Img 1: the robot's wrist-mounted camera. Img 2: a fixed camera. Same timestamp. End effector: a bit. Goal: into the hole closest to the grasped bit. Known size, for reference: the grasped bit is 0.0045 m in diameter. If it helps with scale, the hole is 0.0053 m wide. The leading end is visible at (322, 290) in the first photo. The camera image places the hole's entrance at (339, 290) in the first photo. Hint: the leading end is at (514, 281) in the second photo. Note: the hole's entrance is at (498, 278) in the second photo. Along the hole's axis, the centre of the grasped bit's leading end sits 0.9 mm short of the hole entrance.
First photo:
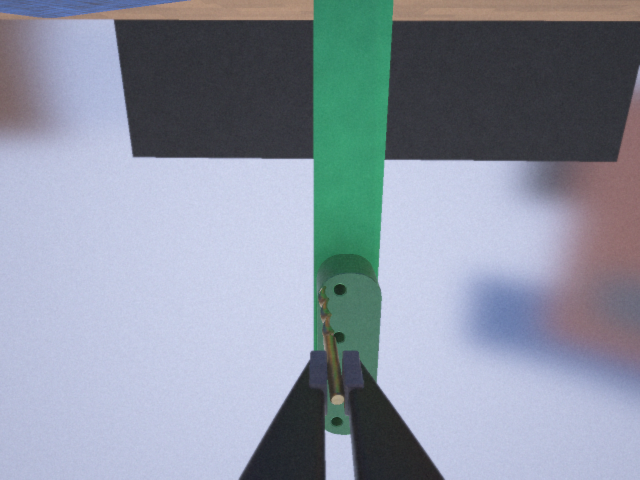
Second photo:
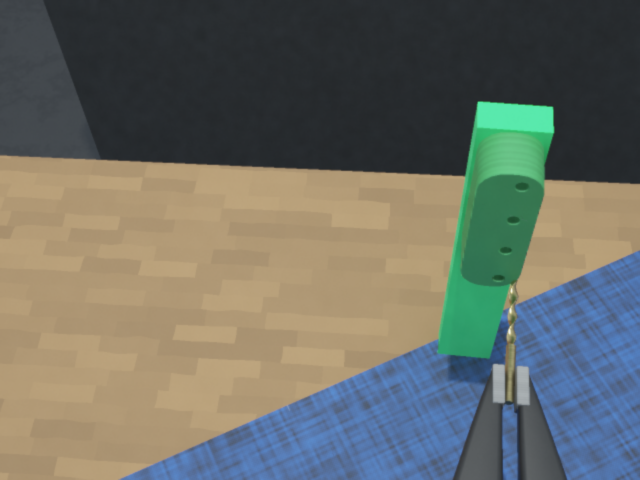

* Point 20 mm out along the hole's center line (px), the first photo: (343, 313)
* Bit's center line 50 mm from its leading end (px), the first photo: (333, 367)
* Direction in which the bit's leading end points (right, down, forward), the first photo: [-0.06, -0.39, 0.92]
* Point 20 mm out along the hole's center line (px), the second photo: (498, 315)
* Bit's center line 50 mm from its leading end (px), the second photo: (509, 373)
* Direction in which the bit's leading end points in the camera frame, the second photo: [0.17, -0.78, 0.60]
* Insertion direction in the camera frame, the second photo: [0.12, -0.82, 0.56]
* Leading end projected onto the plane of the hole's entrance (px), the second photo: (514, 280)
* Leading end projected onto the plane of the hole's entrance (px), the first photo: (322, 289)

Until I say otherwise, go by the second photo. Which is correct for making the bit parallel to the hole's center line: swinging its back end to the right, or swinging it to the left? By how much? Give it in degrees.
Right, 2°

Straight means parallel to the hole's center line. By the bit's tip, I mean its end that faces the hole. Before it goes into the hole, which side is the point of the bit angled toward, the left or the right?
It's angled toward the right.

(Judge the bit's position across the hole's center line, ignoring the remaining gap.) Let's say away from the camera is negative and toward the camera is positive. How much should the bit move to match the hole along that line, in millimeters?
+1 mm

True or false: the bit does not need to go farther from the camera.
True

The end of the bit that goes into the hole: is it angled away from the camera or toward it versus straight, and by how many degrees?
Away from the camera, 4°

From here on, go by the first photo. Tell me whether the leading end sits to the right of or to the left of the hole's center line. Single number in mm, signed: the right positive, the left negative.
-7

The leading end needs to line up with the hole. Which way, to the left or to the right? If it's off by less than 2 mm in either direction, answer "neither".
Right
